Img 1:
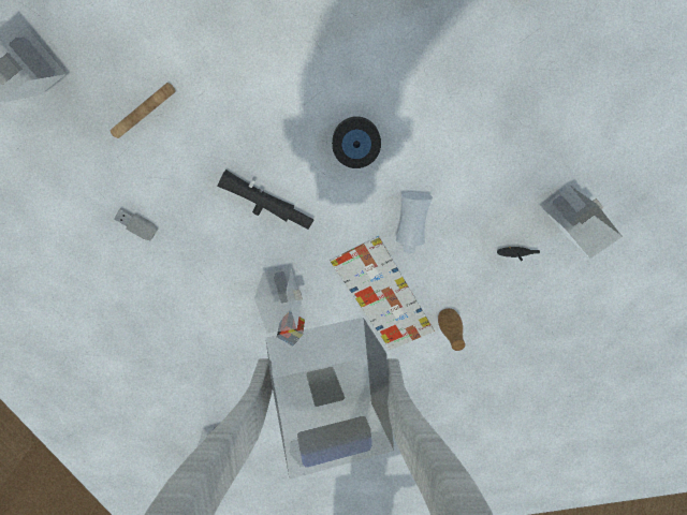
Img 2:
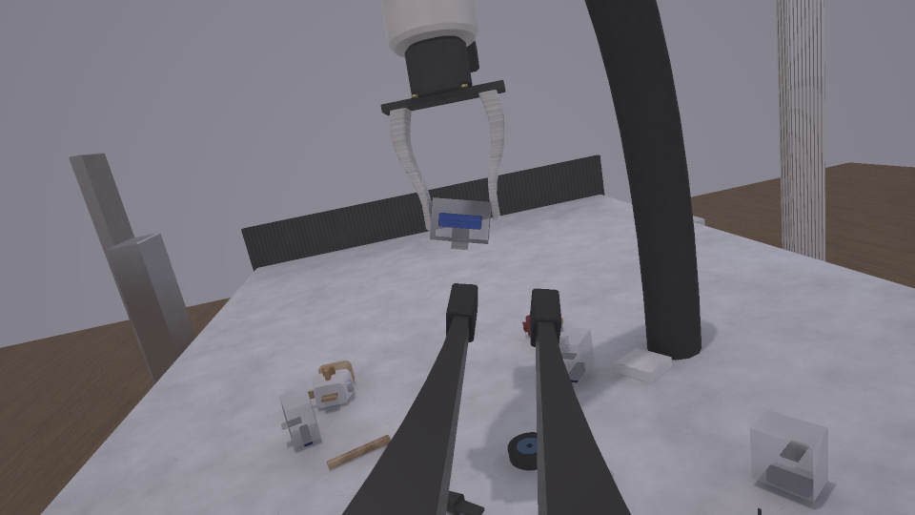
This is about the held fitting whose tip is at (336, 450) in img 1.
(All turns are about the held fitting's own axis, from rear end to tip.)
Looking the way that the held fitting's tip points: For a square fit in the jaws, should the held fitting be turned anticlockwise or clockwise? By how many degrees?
Clockwise, 14°
